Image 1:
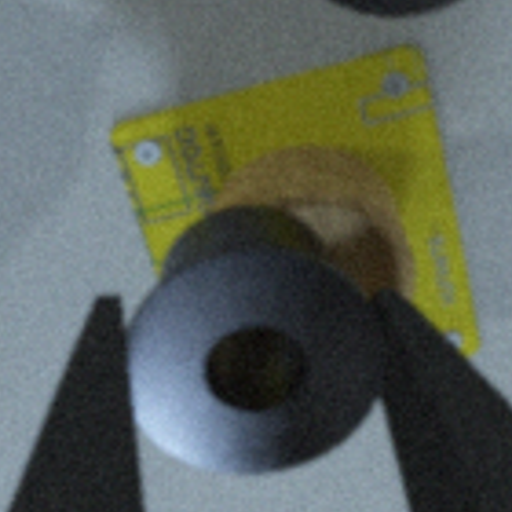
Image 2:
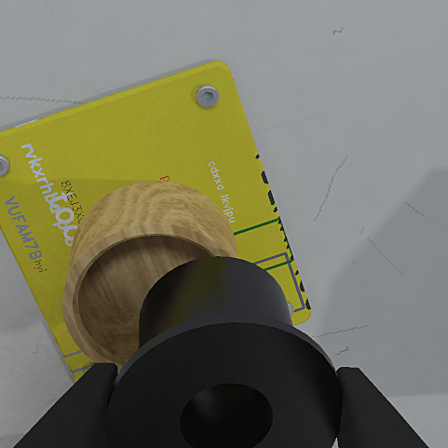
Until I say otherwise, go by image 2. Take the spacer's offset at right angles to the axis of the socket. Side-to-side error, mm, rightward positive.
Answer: 11 mm

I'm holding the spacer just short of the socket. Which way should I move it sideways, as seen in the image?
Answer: Left.

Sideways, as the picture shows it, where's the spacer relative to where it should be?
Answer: Too far right

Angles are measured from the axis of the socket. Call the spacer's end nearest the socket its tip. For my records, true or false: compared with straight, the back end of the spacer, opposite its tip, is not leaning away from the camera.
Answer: False

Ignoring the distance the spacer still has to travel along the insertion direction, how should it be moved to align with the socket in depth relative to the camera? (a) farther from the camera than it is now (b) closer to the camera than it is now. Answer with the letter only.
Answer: b
